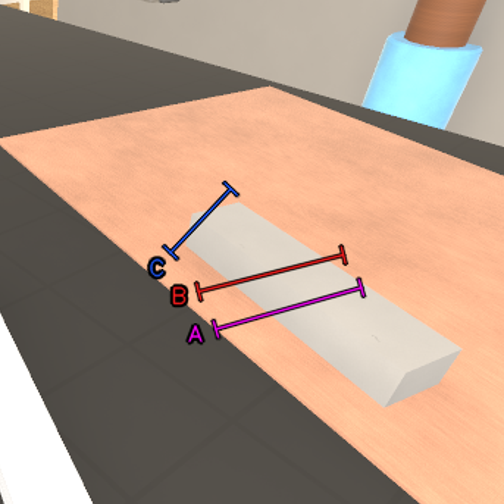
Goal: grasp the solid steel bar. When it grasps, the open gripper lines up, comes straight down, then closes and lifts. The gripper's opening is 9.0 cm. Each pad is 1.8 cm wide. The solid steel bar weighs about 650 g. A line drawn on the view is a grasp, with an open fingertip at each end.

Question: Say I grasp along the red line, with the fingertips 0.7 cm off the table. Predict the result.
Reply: It's held firmly, and lifts cleanly.
